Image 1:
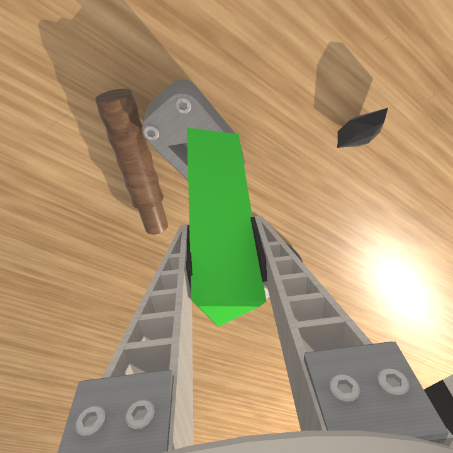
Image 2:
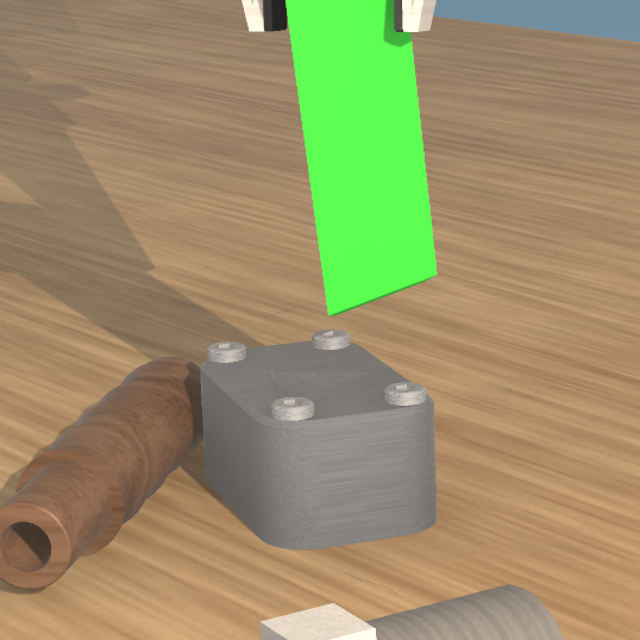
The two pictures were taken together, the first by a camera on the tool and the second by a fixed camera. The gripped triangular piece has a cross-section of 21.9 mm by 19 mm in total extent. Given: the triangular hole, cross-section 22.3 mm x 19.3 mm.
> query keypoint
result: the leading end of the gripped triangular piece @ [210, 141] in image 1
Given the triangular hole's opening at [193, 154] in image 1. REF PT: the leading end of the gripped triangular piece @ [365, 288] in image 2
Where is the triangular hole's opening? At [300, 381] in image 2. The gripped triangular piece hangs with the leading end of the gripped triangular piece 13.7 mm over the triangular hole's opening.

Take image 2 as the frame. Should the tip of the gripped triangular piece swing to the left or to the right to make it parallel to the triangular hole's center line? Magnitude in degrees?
Left, 5°
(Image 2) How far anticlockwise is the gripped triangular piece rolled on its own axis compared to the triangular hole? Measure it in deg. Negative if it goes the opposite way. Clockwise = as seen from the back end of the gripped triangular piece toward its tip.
-19
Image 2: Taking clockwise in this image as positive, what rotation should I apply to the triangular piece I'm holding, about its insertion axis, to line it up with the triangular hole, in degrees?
-19°
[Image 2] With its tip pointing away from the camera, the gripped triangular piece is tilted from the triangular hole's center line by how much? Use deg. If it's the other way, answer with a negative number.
13
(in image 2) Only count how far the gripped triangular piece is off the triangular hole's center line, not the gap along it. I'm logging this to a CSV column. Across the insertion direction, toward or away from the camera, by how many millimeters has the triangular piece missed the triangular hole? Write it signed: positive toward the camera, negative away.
-9.5
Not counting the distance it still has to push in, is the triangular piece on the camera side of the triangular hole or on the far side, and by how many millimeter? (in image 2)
On the far side, 9.5 mm.
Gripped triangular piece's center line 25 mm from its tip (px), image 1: [214, 183]
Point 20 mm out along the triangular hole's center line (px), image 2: [295, 267]
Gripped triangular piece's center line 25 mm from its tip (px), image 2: [348, 156]
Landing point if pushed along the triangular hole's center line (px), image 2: [367, 364]
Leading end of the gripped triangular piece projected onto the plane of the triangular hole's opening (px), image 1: [208, 128]
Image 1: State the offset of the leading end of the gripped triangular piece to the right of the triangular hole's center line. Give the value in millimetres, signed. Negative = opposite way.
8.0
